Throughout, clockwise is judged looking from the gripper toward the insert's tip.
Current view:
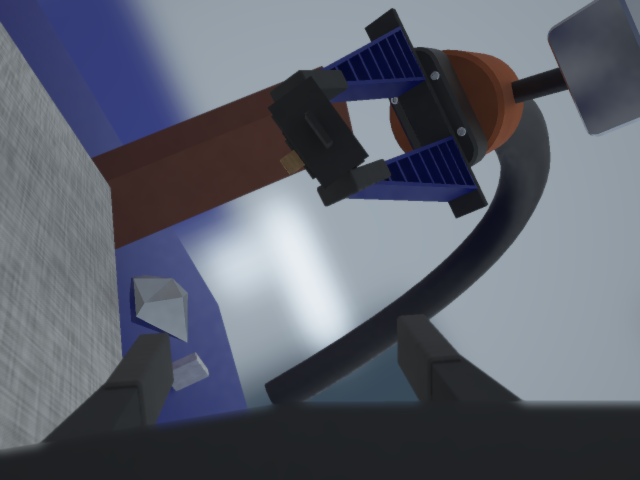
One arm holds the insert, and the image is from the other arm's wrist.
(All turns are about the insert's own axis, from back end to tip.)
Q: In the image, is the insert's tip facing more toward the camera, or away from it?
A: toward
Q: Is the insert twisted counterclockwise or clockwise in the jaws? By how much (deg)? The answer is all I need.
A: clockwise, 10 degrees
